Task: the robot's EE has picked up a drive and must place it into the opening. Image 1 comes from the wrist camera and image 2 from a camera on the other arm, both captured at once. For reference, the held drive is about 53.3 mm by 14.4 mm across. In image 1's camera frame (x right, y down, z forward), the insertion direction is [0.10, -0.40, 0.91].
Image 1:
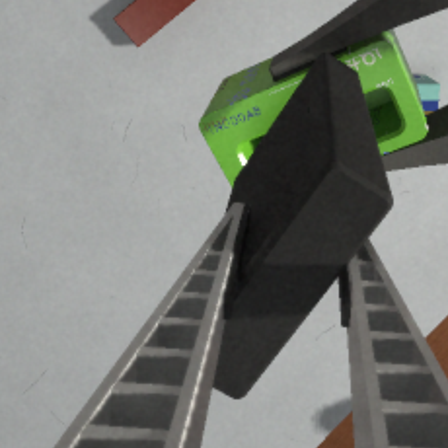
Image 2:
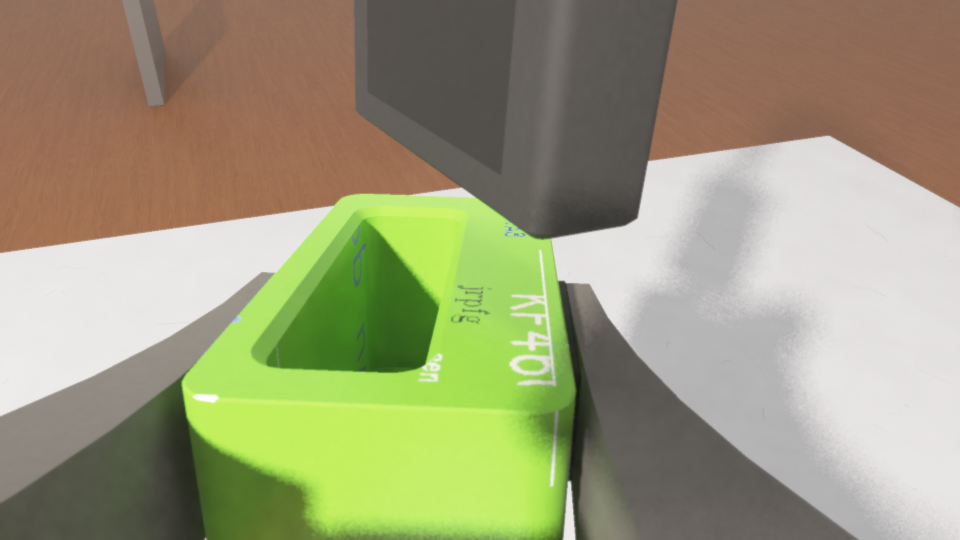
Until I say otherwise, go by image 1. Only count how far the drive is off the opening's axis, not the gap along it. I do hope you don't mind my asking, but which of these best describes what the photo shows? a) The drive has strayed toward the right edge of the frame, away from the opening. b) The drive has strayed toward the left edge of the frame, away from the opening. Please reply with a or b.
b
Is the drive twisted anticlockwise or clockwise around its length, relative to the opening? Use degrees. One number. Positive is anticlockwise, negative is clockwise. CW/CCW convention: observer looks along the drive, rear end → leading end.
31.6
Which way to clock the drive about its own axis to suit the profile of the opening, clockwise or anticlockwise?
Clockwise
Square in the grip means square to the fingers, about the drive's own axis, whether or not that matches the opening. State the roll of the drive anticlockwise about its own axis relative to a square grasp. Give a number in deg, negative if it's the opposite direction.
-30.0
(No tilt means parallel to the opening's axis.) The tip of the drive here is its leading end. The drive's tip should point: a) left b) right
b
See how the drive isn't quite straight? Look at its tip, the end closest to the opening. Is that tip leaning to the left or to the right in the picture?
Left
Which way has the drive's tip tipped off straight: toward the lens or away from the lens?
Away from the lens, by 5.3°.
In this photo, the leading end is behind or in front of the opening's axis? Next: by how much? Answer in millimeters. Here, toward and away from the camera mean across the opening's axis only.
In front, 8 mm
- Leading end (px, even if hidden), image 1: (294, 129)
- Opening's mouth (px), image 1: (319, 138)
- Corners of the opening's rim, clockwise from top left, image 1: (237, 147), (385, 86), (404, 129), (258, 186)
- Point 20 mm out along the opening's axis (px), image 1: (316, 163)
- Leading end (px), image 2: (471, 160)
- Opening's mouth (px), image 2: (385, 265)
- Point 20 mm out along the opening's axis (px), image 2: (381, 118)
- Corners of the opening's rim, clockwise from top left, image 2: (365, 207), (461, 210), (421, 367), (255, 360)
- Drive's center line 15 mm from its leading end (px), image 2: (478, 43)
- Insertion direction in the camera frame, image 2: [-0.02, 0.93, 0.36]
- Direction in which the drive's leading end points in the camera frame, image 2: [-0.07, 0.89, 0.44]
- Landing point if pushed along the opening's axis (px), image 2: (469, 261)
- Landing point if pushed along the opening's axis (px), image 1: (298, 113)
